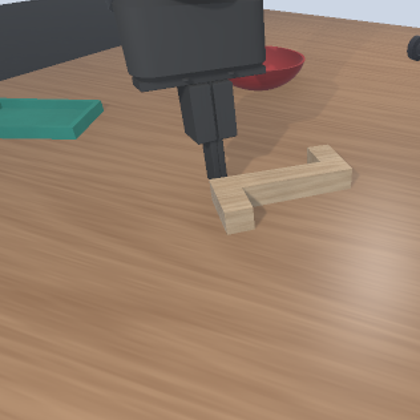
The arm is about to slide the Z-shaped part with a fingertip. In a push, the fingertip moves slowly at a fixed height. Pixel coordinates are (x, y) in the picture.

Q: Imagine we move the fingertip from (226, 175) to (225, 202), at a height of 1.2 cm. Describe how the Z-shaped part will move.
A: It slides, and turns counterclockwise by about 25° (seen from above).

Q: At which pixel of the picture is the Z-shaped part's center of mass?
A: (283, 184)
